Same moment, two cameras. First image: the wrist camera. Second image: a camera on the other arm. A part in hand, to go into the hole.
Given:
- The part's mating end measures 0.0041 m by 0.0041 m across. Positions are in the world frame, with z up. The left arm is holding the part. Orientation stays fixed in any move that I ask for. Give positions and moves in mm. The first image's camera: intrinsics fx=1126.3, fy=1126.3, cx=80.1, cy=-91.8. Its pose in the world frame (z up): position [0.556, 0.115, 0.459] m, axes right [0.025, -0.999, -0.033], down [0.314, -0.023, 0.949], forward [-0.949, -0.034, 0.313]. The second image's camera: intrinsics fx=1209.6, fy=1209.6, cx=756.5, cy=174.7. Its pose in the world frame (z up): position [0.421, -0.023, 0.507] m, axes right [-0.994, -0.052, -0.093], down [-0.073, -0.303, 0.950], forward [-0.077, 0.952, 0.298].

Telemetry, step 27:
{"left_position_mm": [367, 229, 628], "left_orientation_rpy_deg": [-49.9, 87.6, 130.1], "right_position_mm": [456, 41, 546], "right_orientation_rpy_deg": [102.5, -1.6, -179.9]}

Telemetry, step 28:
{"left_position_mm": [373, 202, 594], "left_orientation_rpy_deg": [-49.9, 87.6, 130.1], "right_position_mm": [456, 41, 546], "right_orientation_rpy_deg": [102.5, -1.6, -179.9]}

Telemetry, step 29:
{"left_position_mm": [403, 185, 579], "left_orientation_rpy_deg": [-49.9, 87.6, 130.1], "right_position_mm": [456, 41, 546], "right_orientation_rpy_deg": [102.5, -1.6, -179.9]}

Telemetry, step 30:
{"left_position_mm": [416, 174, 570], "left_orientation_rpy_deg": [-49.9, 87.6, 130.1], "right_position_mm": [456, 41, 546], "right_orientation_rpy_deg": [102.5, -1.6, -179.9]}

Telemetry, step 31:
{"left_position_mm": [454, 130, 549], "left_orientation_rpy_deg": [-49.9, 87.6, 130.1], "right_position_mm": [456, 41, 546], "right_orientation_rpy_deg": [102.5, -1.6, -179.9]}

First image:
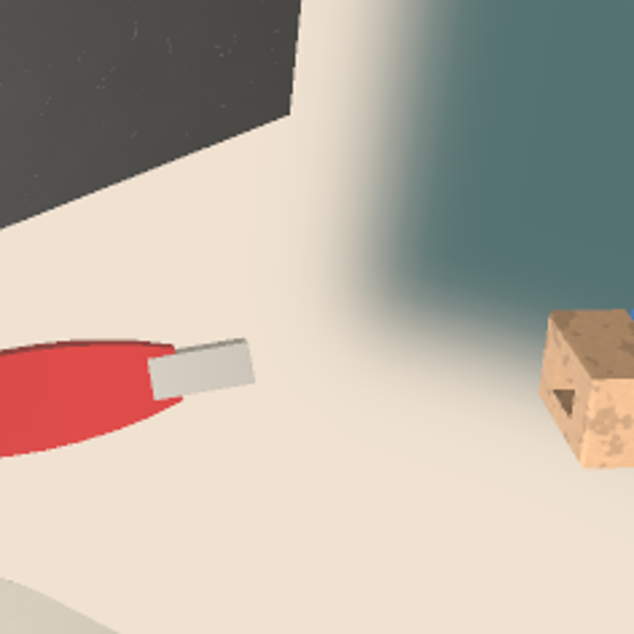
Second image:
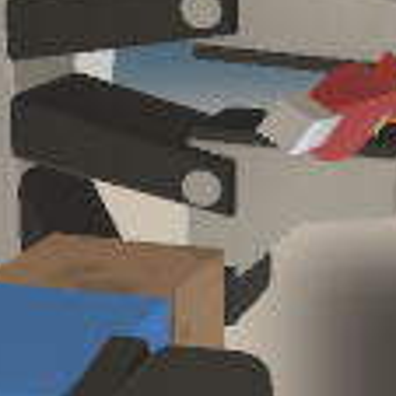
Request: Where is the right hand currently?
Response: [456, 41, 546]
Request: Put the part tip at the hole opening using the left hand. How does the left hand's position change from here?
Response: [-1, -35, 4]
